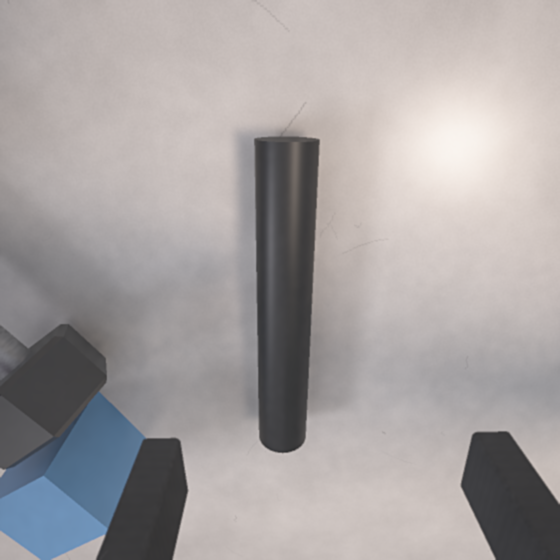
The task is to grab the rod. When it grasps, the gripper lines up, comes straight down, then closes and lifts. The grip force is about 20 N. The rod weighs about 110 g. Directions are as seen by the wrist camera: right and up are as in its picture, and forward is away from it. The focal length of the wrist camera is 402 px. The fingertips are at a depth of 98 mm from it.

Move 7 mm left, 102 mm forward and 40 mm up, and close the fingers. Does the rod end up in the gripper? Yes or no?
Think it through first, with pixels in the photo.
Open fingertips: (220, 290) and (357, 288)
Their height above the table: 28 mm
Way in: clear.
The fingers overlap it by 2 mm from their tips.
They meet a corner or a slope.
That's too steep for friction to hold.
Answer: No

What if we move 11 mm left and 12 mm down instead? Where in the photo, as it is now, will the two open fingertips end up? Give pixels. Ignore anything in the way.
(140, 516) and (420, 510)
